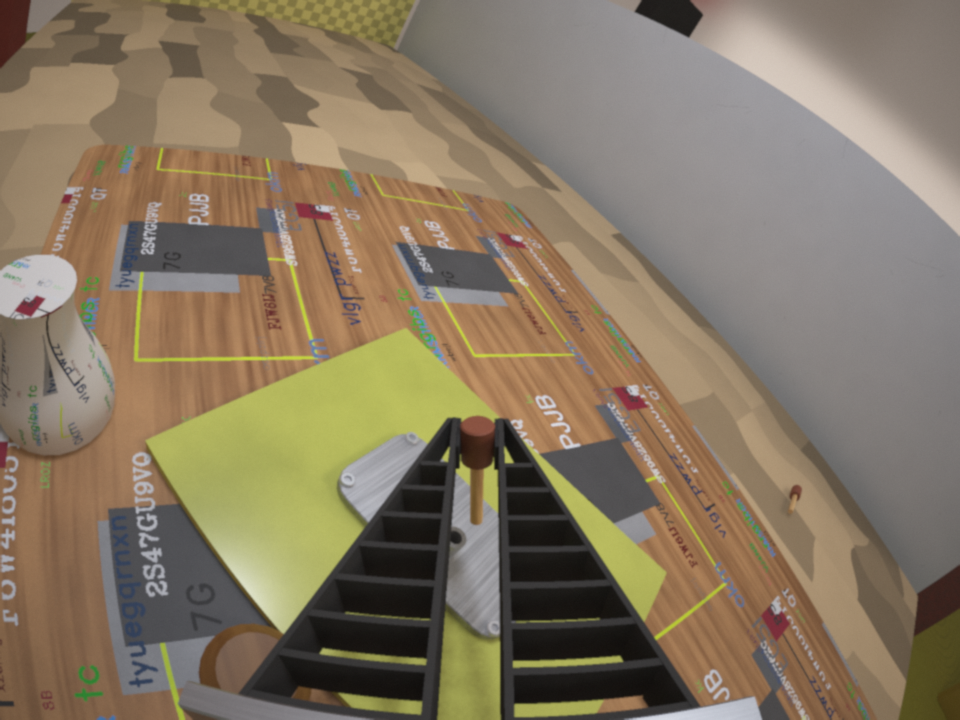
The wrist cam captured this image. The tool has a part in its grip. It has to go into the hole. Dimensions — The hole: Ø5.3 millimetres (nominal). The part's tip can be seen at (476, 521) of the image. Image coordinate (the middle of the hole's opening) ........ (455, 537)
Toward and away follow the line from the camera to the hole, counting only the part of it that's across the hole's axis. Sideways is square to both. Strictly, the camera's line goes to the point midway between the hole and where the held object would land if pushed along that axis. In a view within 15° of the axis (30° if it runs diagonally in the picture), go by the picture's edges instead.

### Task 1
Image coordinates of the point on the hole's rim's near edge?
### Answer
(450, 541)

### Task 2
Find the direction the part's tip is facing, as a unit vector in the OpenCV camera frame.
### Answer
[-0.01, 0.88, 0.47]

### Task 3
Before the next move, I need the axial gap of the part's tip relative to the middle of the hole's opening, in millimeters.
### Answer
10.0 mm

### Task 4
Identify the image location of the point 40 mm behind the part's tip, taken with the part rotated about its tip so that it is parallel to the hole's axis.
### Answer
(536, 456)

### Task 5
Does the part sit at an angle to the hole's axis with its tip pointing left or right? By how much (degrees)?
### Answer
right, 27.6 deg

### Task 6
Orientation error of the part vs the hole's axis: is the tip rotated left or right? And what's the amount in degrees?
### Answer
right, 27.6 deg

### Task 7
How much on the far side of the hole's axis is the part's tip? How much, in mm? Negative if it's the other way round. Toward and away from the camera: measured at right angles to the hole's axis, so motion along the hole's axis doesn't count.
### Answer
4.0
